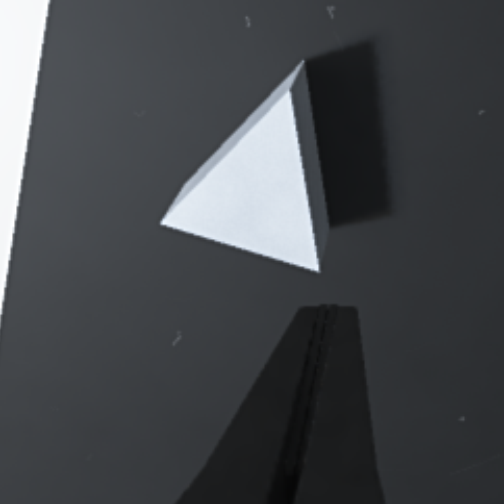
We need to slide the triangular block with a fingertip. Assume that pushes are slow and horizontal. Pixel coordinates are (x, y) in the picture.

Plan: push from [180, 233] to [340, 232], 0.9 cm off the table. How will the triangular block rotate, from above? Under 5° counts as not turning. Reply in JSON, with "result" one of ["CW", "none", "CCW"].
{"result": "CCW"}
